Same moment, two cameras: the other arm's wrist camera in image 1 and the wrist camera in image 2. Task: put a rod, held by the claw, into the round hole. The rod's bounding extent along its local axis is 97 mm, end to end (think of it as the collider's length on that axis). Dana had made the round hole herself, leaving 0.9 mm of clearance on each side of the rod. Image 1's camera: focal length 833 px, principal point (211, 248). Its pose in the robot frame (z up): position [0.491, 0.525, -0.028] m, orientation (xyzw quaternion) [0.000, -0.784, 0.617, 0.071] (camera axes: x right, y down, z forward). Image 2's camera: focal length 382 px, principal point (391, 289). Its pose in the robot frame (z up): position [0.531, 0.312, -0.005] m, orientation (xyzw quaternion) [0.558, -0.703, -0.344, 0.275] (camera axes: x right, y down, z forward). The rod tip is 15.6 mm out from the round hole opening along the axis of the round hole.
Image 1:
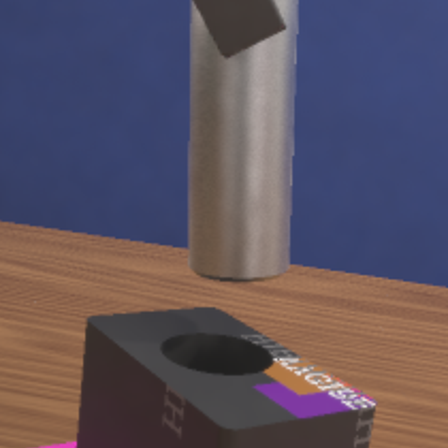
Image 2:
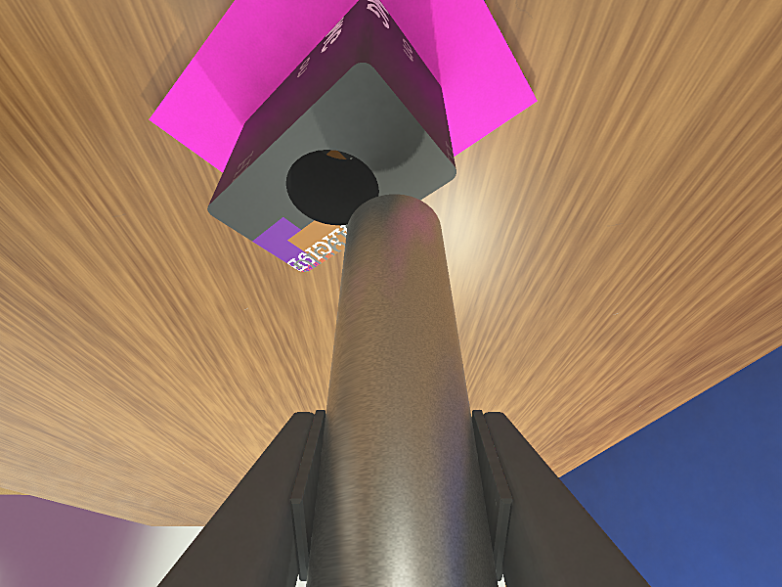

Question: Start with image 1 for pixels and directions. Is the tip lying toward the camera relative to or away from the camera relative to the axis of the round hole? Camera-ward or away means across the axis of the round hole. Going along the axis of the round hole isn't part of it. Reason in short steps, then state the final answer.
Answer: Image 1: tip at (238, 271), round hole at (217, 352)
Image 2: tip at (394, 231), round hole at (333, 191)
Let g be the gap along the axis, d the offset away from image 1's camera, and s the offset to the right in image 1
s ≈ 2.6 mm
In image 1 it looks 20.6 mm out along the axis: 0.94 g + 0.35 d = 20.6
In image 2 it looks 17.3 mm across the axis (right is positive): 0.95 d + 0.31 s = 17.3
Solving: g = 15.5 mm, d = 17.4 mm
Final answer: Away
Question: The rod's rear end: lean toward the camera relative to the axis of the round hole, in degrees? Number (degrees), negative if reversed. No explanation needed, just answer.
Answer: -1
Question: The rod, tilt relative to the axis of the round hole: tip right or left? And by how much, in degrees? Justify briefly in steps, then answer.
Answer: Tip at (238, 271)
50 mm back along its center line: (242, 65)
If it were straight, that would be at (263, 66)
The difference has a component of 20.7 px left
At about 4.25 px/mm, that's 20.7 / 4.25 = 4.9 mm
Its rear end leans asin(4.9 / 50) = 6° that way, so its tip points right
Final answer: 6 deg right
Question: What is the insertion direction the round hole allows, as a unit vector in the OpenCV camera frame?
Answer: [-0.11, 0.97, 0.23]
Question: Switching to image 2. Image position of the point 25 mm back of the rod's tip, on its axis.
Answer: (395, 302)
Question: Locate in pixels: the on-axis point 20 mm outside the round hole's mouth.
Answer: (326, 240)
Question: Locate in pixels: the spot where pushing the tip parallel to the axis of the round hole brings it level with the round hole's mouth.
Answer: (393, 194)
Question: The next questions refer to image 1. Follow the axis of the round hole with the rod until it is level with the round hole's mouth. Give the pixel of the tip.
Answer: (231, 330)
